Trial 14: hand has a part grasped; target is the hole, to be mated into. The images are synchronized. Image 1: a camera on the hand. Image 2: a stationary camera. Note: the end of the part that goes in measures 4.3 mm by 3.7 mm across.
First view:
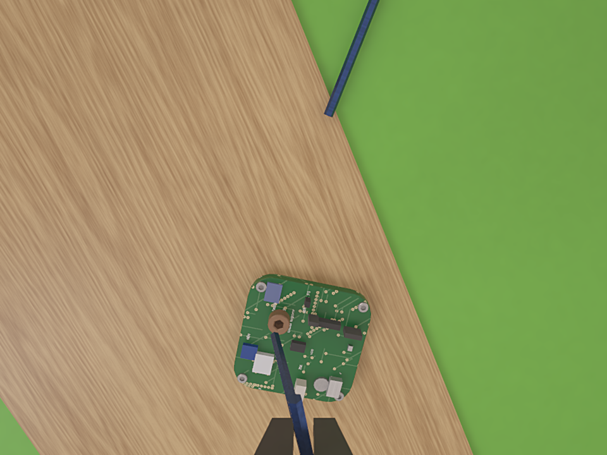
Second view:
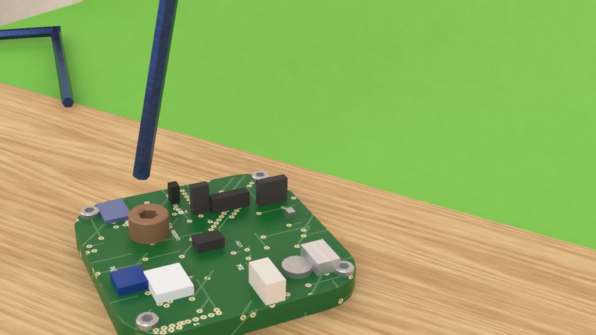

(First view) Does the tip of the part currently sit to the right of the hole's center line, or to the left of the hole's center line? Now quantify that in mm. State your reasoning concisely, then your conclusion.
Tip at (274, 335), hole at (278, 325)
Gap along the axis ≈ 11.0 mm
Pushed straight in, it lands at (275, 324)
Its miss has a component of 2.9 px to the left
Scale that way ≈ 2.1 px/mm
Offset = 2.9 / 2.1 = 1.4 mm
So: Left, 1.4 mm

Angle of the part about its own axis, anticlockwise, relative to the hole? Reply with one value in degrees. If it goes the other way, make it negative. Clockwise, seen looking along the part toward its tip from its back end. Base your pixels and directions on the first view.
+23

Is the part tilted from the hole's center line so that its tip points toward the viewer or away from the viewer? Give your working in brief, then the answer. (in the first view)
Tip at (274, 335)
50 mm back along its center line: (294, 410)
If it were straight, that would be at (266, 405)
The difference has a component of 4.0 px away from the viewer
At about 2.5 px/mm, that's 4.0 / 2.5 = 1.6 mm
Its back end leans asin(1.6 / 50) = 2° that way, so its tip points toward the viewer
So: Toward

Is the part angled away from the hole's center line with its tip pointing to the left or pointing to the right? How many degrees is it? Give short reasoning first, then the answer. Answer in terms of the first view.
Tip at (274, 335)
50 mm back along its center line: (294, 410)
If it were straight, that would be at (266, 405)
The difference has a component of 28.0 px to the right
At about 2.89 px/mm, that's 28.0 / 2.89 = 9.7 mm
Its back end leans asin(9.7 / 50) = 11° that way, so its tip points to the left
So: Left, 11°
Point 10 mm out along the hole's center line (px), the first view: (277, 335)
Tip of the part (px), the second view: (140, 176)
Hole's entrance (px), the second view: (148, 213)
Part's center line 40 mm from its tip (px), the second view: (164, 25)
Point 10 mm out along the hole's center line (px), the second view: (146, 179)
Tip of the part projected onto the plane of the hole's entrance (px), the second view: (143, 214)

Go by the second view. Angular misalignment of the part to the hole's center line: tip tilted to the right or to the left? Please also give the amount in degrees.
Left, 11°

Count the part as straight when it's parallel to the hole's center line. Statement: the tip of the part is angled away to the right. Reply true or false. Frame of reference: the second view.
false

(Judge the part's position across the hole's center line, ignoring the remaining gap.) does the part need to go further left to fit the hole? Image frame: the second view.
no
